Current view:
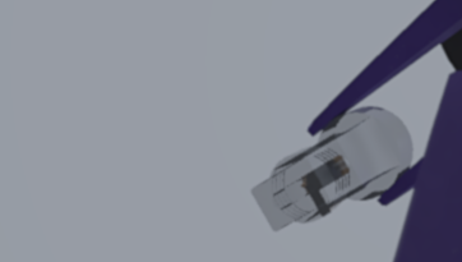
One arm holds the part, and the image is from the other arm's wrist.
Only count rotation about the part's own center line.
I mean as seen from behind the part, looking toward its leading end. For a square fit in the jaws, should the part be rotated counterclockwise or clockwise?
Clockwise
